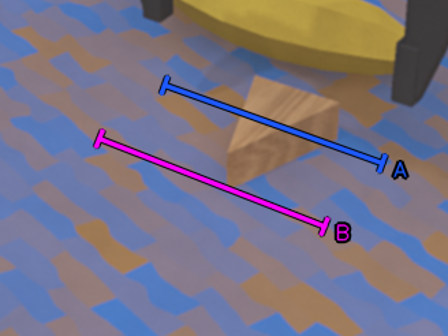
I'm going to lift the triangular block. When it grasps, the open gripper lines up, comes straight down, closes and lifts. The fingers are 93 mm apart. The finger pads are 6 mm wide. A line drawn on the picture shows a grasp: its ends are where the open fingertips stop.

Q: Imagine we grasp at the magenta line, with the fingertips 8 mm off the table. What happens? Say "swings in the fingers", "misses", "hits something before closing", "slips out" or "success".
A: misses
